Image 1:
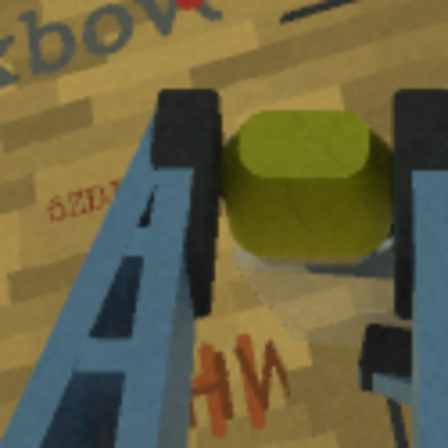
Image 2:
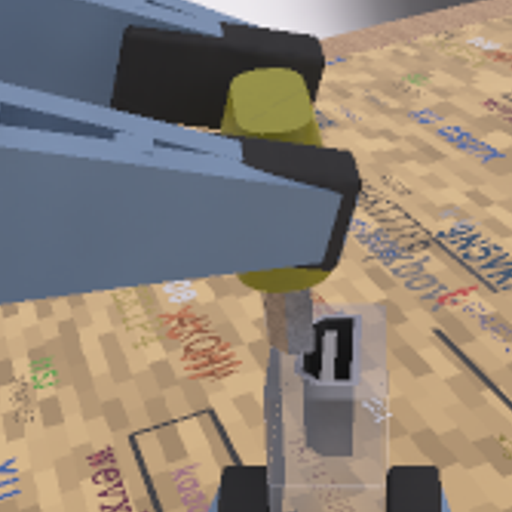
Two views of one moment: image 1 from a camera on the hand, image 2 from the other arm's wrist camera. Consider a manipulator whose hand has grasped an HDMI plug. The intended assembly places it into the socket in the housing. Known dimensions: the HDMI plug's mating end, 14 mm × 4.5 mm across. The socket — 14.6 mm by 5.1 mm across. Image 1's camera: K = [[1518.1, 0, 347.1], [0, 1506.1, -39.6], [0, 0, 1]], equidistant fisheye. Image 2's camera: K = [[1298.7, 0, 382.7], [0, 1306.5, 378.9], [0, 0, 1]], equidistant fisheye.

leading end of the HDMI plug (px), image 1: [312, 247]
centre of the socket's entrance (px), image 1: [335, 224]
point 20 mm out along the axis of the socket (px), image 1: [284, 141]
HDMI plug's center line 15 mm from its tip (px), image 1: [308, 191]
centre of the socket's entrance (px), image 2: [328, 348]
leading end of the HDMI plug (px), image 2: [284, 313]
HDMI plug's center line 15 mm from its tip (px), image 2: [276, 196]
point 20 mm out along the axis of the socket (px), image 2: [325, 171]
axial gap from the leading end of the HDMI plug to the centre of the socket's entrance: 3.9 mm
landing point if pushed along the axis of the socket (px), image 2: [286, 346]
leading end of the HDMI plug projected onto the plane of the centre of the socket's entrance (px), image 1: [322, 261]

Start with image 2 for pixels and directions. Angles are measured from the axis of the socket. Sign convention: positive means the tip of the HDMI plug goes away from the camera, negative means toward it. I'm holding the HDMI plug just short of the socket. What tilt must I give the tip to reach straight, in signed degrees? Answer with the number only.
-14.0

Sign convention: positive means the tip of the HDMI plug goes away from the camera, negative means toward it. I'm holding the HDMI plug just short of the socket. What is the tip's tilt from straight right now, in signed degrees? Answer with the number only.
14.0

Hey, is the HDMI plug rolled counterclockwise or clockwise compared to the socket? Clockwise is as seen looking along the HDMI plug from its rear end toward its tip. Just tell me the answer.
counterclockwise

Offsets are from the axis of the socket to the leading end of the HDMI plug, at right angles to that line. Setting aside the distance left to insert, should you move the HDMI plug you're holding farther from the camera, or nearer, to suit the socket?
Nearer

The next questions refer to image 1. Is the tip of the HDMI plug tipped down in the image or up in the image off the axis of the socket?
up

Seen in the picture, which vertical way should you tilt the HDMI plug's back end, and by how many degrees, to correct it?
Up, 2.9°
